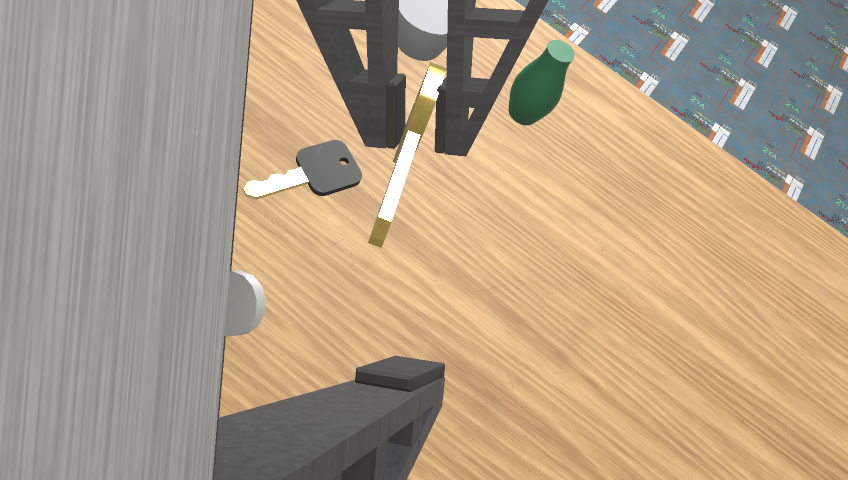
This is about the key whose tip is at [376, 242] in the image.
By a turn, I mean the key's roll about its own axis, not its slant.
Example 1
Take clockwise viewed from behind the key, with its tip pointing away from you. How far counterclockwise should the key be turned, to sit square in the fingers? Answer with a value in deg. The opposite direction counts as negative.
-21.3
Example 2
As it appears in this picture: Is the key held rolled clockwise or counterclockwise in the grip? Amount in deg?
clockwise, 21.3 deg
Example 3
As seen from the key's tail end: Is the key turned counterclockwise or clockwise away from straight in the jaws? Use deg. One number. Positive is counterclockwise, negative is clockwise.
+21.3
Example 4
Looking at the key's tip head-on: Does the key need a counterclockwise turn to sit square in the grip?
yes
